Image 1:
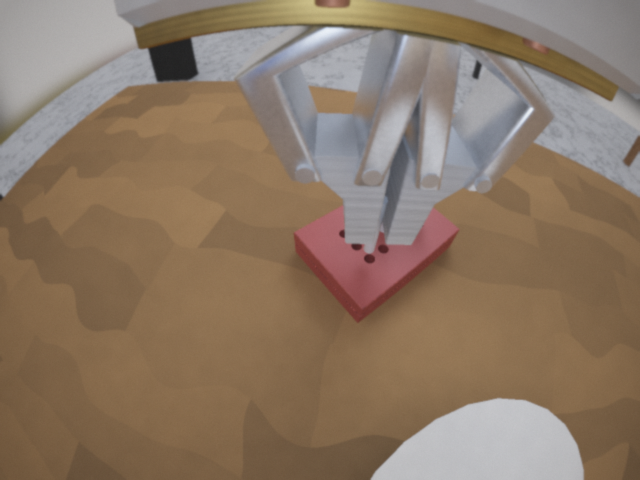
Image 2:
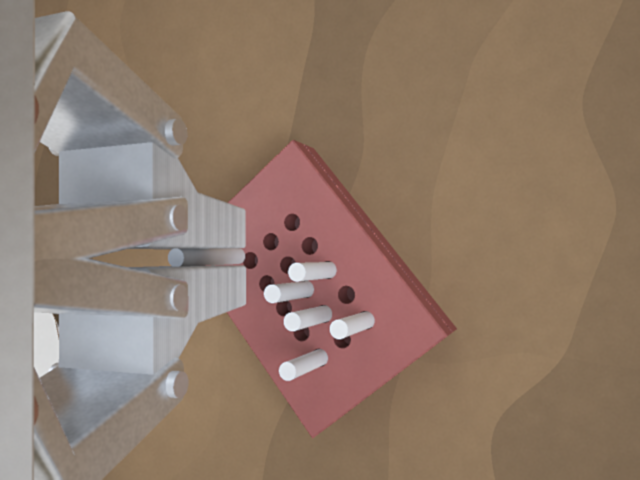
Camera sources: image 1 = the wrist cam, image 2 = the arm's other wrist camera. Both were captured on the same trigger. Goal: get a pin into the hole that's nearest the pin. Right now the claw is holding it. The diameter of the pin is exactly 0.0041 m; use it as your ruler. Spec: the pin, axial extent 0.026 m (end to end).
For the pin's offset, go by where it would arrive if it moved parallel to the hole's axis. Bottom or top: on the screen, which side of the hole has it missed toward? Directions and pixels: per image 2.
top
